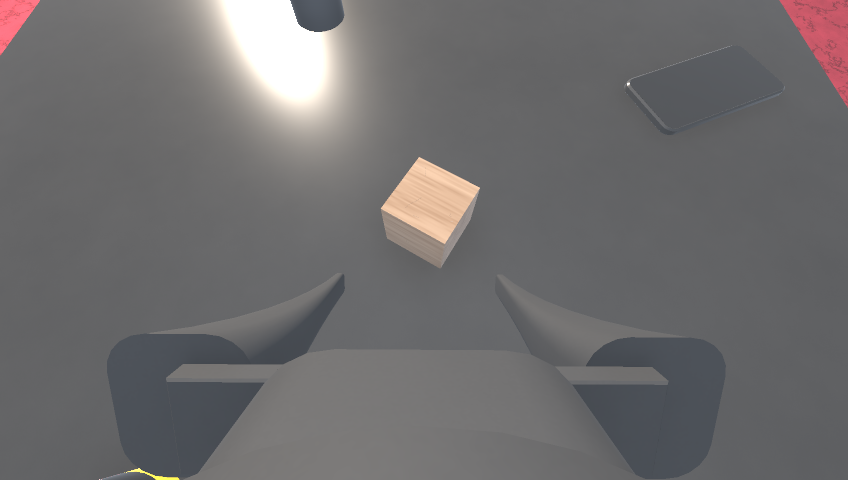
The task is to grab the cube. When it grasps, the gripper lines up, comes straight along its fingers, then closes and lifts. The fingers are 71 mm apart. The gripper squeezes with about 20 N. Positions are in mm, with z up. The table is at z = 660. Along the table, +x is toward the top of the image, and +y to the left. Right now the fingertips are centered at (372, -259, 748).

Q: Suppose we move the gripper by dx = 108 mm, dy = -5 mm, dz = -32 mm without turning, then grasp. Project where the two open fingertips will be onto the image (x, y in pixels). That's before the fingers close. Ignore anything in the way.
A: (376, 143) and (480, 144)

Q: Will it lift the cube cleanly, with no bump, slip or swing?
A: No

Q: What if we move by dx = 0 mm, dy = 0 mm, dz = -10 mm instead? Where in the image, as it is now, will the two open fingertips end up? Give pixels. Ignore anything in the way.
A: (348, 287) and (491, 289)

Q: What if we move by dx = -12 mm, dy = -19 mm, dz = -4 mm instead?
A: (384, 310) and (536, 311)
